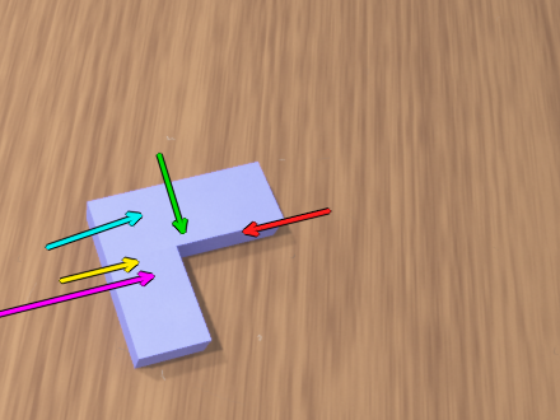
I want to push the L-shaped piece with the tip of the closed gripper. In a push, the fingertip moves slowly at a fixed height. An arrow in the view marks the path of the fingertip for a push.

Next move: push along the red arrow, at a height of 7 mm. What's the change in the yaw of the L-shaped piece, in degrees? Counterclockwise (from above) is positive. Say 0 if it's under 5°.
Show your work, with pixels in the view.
The push goes from (328, 211) to (245, 231).
In the view, it goes mostly left.
The center of mass is at (173, 248).
The push's line passes through the center of mass.
Pushing left, through the center of mass, slides it with almost no turn.
Answer: 0
